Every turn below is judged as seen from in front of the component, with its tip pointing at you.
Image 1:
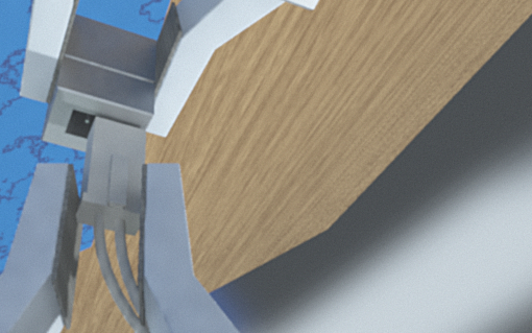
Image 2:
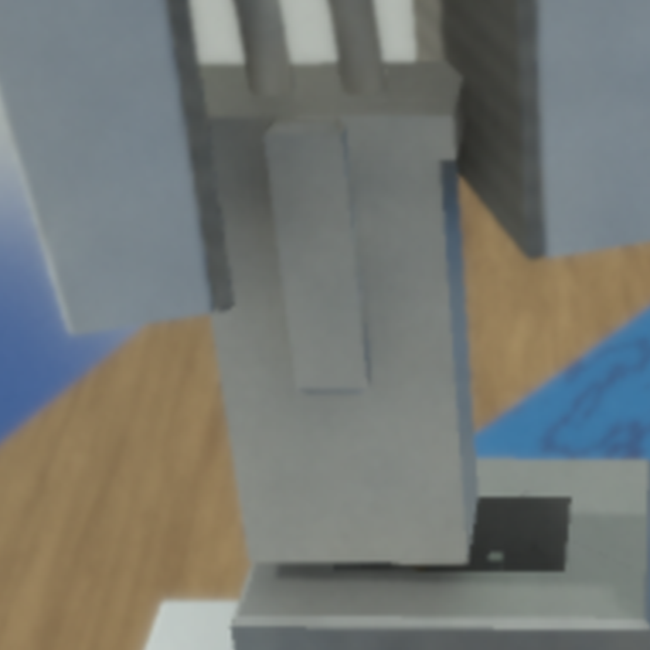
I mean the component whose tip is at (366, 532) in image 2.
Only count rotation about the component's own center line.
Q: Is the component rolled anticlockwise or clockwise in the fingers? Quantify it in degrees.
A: Anticlockwise, 21.7°
